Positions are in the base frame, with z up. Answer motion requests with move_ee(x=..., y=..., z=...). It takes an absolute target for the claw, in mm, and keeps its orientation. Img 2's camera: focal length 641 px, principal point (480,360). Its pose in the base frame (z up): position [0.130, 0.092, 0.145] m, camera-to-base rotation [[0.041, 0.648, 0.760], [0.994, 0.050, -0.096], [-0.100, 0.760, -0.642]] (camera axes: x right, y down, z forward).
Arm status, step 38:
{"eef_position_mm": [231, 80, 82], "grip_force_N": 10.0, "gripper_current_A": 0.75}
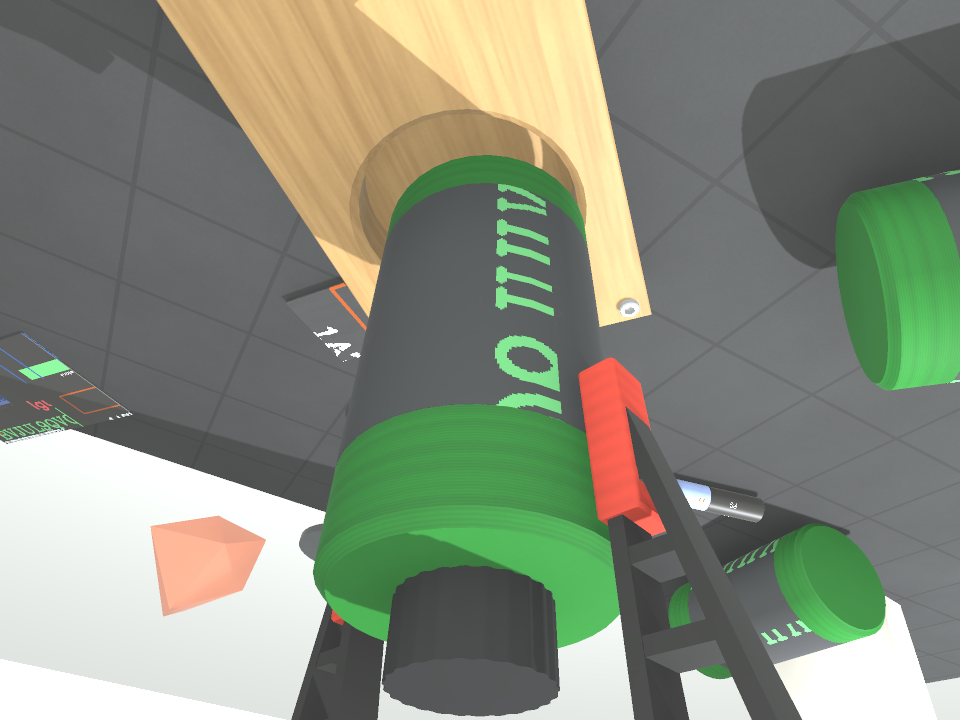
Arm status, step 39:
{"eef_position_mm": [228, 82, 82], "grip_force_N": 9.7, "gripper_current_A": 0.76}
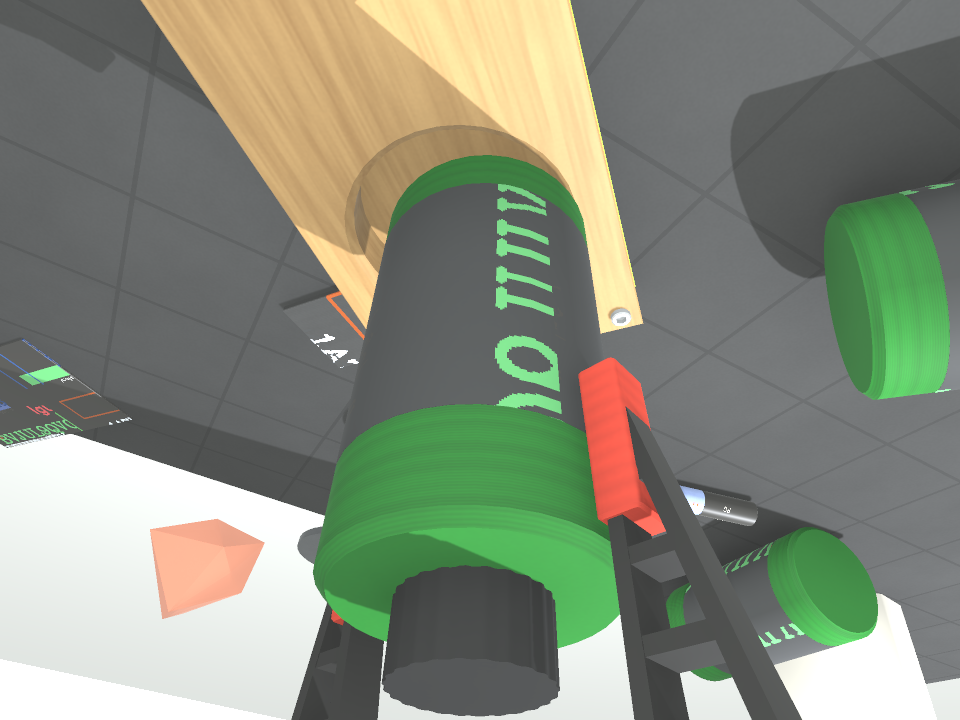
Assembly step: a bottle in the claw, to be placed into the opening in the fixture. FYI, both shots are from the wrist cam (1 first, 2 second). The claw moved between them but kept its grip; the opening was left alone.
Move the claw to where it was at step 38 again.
move_ee(x=231, y=80, z=82)

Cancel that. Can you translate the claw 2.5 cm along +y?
move_ee(x=228, y=107, z=82)
